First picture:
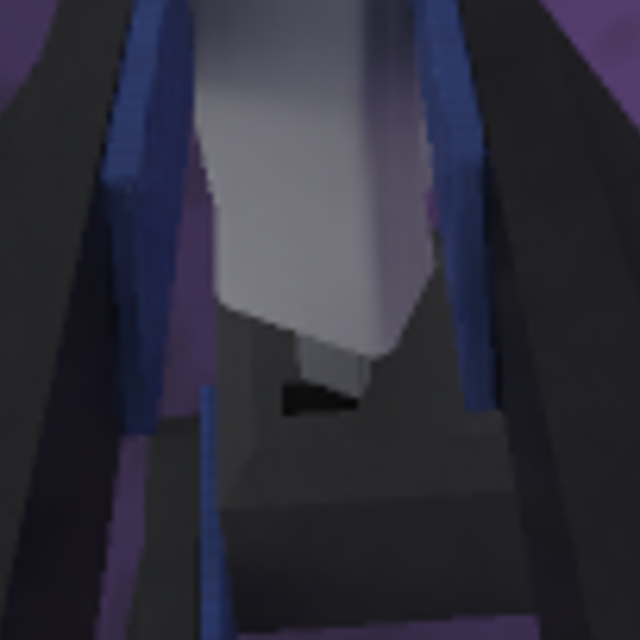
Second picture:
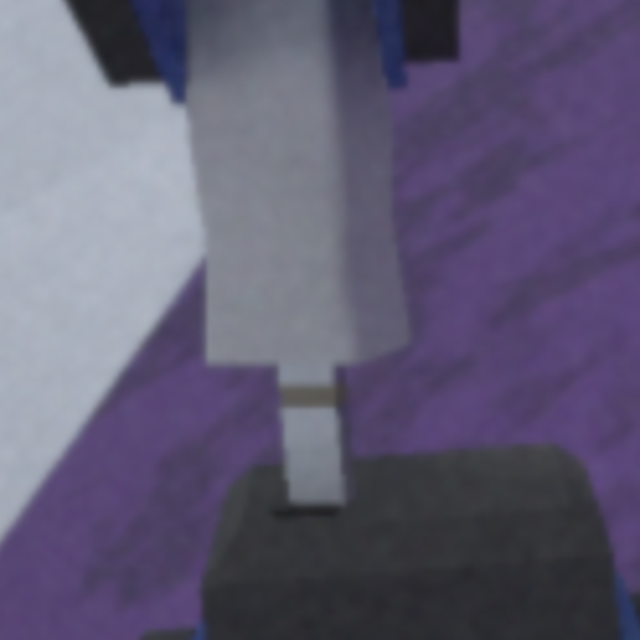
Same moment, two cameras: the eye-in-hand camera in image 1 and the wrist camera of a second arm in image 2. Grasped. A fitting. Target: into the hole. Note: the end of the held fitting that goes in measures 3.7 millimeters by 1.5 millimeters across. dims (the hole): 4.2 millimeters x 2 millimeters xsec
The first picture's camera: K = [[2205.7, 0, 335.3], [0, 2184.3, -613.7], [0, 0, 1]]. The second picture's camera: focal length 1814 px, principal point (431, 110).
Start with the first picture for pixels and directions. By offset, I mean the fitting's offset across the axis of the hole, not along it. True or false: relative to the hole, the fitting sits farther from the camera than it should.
True
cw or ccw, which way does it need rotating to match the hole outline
ccw
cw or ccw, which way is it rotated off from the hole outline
cw
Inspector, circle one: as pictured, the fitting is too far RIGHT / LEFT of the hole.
Right
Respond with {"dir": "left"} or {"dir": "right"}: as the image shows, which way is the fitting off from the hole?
{"dir": "right"}
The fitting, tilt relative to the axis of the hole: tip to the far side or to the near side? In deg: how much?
near side, 5 deg
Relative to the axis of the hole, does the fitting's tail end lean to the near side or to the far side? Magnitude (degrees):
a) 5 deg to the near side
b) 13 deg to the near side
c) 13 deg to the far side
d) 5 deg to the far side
d
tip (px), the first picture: (336, 378)
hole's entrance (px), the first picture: (319, 396)
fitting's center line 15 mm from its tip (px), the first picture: (319, 198)
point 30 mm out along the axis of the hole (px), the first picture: (287, 53)
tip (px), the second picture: (323, 500)
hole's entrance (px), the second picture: (305, 511)
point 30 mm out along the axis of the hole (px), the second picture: (262, 1)
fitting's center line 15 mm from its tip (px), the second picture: (301, 248)
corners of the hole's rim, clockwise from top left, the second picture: (271, 508), (342, 502), (341, 514), (268, 519)
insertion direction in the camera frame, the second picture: [0.07, 0.99, 0.12]
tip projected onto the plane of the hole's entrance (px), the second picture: (323, 505)
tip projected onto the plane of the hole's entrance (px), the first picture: (336, 381)
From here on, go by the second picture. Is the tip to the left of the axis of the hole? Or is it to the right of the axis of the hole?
right
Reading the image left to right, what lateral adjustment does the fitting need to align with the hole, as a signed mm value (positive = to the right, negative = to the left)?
-1.1 mm
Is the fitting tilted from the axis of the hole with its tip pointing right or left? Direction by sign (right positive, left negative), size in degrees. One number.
0
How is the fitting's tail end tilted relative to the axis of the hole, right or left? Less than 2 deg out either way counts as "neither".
neither
